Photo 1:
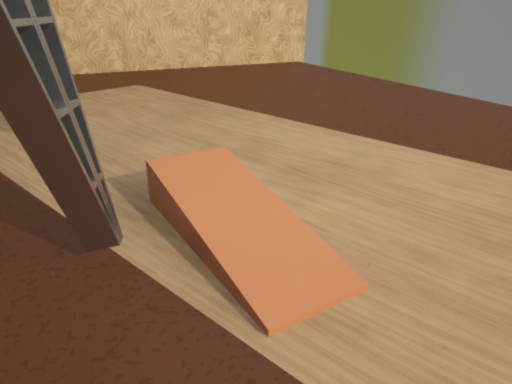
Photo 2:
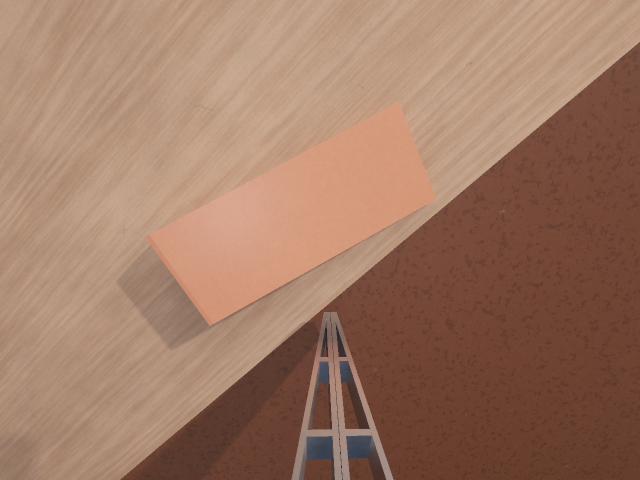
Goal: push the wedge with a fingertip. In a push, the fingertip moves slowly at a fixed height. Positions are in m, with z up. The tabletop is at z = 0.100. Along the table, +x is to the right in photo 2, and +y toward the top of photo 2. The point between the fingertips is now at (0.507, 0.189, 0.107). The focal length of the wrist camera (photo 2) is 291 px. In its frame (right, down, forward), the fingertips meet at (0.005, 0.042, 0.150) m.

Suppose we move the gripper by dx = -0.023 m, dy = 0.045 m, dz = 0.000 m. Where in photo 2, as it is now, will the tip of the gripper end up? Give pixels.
(281, 239)

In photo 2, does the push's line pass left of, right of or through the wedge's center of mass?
Through it

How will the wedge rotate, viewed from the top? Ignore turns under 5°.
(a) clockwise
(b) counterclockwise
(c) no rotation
c
